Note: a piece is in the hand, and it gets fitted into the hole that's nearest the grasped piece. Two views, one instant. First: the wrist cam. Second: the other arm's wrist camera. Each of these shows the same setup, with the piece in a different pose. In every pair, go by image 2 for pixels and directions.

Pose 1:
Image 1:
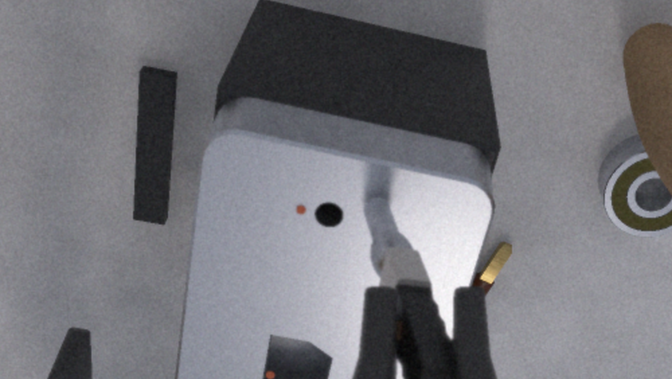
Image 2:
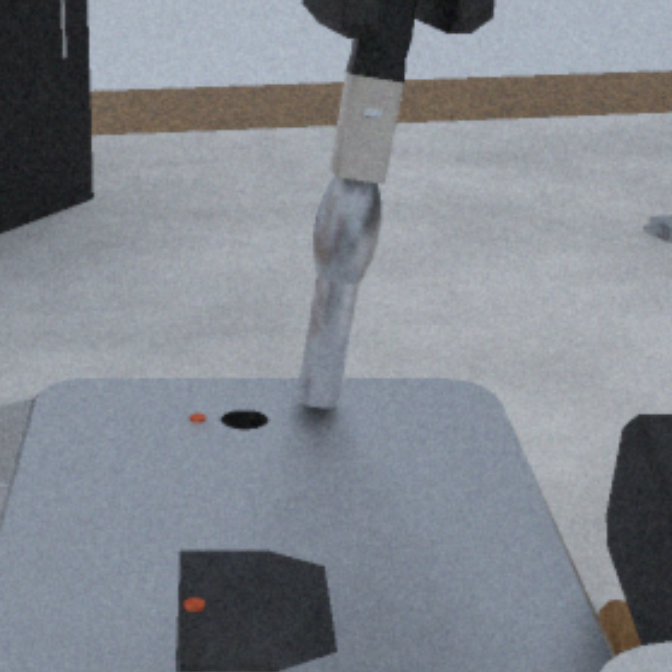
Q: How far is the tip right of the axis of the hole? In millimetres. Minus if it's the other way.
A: 8.8
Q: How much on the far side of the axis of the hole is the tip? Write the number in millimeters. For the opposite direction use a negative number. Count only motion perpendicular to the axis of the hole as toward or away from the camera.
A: 4.4
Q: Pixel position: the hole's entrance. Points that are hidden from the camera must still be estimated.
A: (244, 419)
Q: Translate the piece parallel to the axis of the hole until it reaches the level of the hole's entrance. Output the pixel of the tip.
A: (316, 407)

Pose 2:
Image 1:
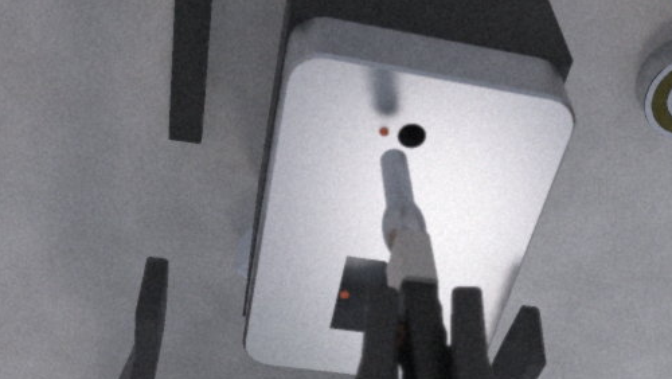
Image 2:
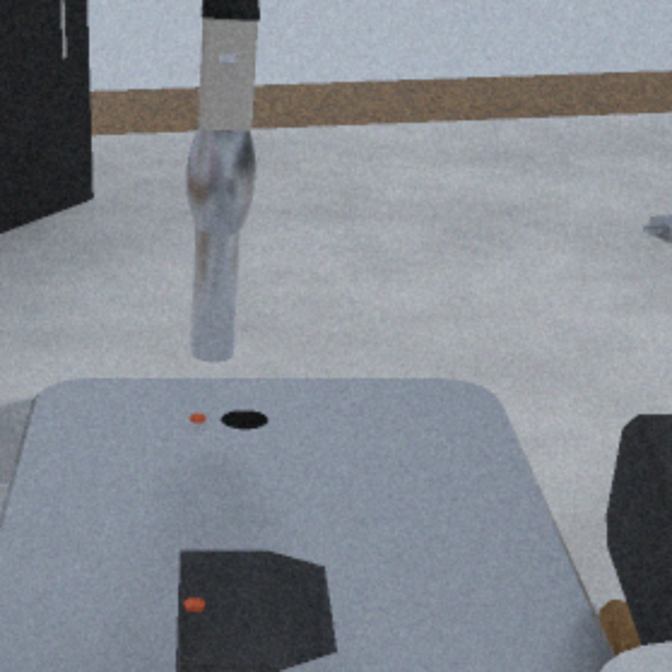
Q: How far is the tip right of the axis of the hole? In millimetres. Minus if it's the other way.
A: -4.1
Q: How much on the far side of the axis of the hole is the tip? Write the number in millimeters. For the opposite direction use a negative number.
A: -0.7
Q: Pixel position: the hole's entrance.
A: (244, 419)
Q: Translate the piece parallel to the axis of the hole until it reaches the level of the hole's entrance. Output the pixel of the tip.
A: (211, 421)
